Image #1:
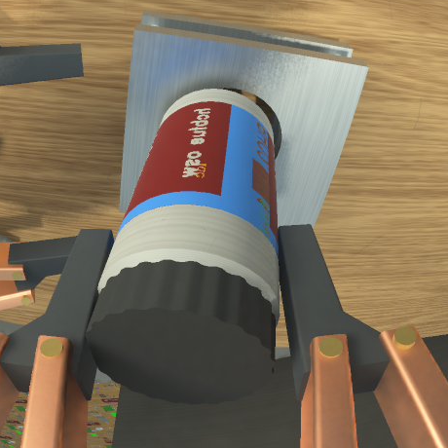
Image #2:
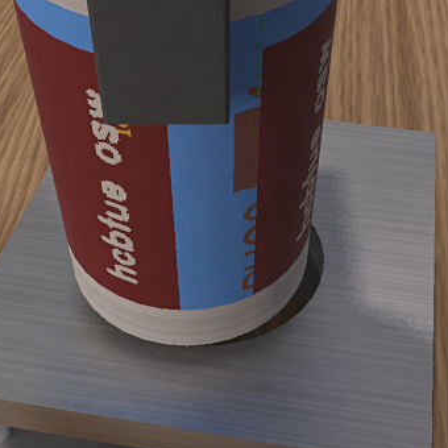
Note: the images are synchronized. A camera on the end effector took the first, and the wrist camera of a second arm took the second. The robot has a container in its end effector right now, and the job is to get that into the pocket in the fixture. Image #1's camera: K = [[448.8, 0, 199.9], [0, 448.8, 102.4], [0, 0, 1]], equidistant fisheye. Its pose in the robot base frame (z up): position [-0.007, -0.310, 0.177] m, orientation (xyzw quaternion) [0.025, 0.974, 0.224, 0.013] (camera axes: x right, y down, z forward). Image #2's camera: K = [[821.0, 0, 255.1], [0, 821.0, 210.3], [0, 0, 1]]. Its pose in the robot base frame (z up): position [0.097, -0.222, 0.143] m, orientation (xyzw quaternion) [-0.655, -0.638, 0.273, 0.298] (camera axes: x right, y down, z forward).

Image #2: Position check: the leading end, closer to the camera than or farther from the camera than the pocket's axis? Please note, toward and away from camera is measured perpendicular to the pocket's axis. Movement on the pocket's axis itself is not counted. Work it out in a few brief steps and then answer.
Image #2: leading end at (191, 253), pocket at (208, 253)
Image #1: leading end at (216, 138), pocket at (224, 140)
Let g be the gap along the axis, d the offset away from image #2's camera, and s the offset to the right in image #2
s ≈ -3.1 mm
In image #2 it looks 0.1 mm out along the axis: 0.7 g + 0.71 d + 0.01 s = 0.1
In image #1 it looks -2.9 mm across the axis (right is positive): 1.0 d + 0.01 s = -2.9
Solving: g = 3.1 mm, d = -2.9 mm
=> closer
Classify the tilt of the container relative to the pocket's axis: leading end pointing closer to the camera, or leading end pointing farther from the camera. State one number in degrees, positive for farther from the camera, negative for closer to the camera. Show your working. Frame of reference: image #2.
Leading end at (191, 253)
30 mm back along its center line: (185, 128)
If it were straight, that would be at (185, 116)
The difference has a component of 11.7 px closer to the camera
At about 3.89 px/mm, that's 11.7 / 3.89 = 3.0 mm
Its back end leans asin(3.0 / 30) = 6° that way, so its leading end points farther from the camera
=> 6
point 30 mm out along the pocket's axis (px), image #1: (227, 189)
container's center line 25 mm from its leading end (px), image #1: (209, 179)
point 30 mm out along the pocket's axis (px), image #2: (205, 121)
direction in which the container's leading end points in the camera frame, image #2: [-0.03, 0.67, 0.74]
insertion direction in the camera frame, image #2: [-0.02, 0.74, 0.67]
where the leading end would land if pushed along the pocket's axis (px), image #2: (191, 265)
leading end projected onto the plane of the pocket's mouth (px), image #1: (216, 134)
